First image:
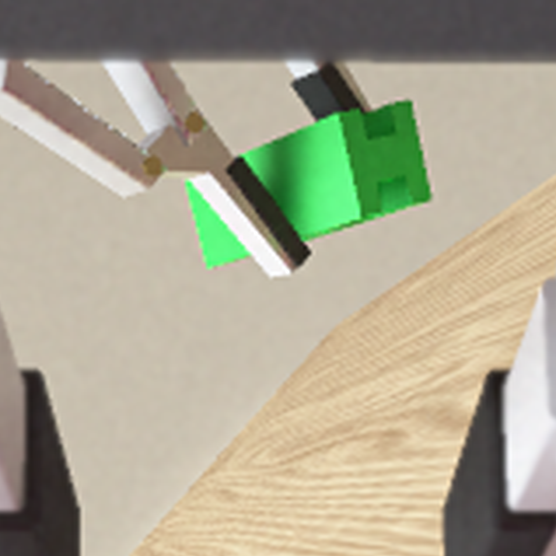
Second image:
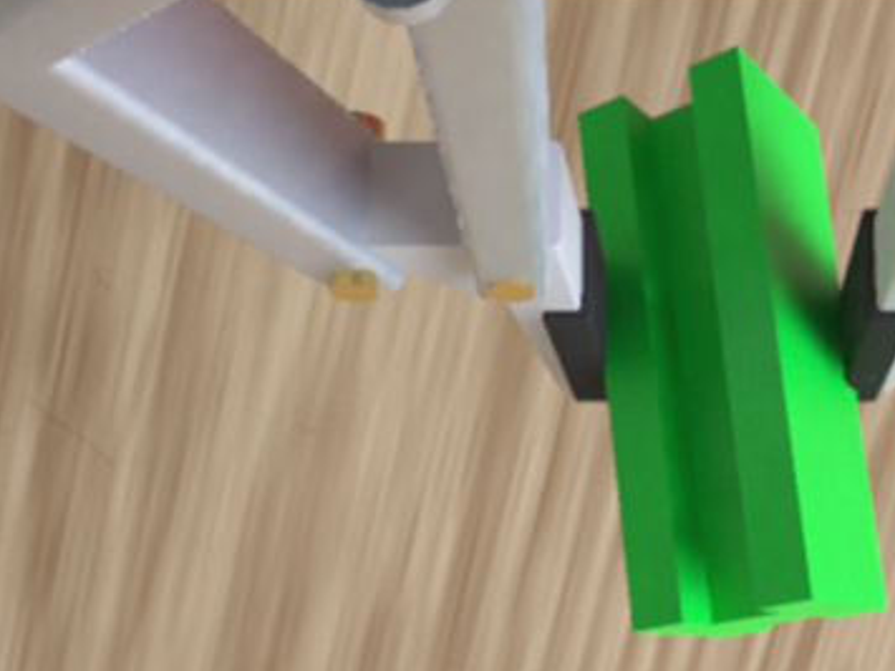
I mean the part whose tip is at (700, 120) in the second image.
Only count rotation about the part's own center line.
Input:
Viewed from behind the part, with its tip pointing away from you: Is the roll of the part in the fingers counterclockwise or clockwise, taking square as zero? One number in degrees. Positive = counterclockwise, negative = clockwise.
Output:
29

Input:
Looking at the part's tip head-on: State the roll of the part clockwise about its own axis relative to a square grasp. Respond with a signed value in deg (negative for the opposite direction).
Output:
29

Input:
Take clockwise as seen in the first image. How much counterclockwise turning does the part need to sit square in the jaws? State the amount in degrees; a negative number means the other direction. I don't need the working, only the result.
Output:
29

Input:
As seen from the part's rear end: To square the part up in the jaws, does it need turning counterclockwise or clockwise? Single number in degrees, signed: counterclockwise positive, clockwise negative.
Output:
-29
